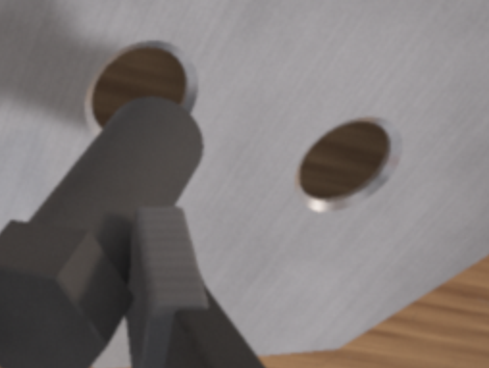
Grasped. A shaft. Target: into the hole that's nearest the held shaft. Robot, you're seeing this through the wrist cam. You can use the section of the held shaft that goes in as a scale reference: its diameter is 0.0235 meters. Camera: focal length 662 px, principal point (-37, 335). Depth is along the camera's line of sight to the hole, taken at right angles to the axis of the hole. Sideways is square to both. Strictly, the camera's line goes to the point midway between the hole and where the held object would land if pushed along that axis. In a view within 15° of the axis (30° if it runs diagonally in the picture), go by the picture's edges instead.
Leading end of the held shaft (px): (153, 144)
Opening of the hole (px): (141, 99)
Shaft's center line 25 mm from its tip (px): (114, 200)
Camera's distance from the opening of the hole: 18.0 cm
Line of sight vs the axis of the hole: 28°
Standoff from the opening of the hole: 14.4 mm
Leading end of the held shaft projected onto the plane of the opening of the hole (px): (138, 118)
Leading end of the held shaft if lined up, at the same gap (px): (156, 124)

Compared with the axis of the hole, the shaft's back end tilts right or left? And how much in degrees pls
29° left

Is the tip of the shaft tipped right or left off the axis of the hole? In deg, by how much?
29° right

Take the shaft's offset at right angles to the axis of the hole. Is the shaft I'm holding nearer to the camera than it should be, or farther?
It's farther than it should be.
